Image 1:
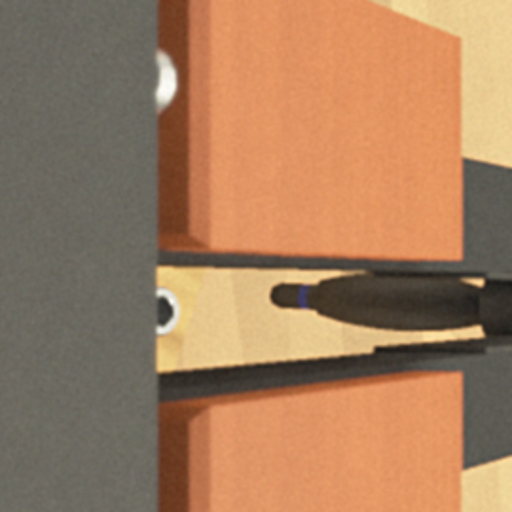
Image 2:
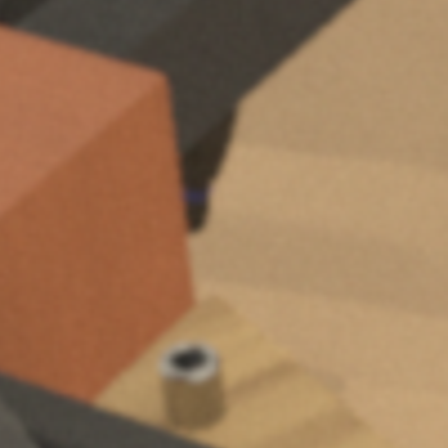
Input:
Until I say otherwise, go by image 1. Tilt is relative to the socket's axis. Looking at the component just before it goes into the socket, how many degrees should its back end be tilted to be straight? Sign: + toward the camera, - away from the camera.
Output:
+15°

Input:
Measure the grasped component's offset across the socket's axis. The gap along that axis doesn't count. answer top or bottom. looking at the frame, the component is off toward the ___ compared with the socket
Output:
top

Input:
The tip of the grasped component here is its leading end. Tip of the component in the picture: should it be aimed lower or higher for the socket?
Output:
lower

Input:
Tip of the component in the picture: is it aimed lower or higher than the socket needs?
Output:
higher

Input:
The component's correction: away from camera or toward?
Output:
Toward the camera.

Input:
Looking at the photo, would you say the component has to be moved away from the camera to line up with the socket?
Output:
No
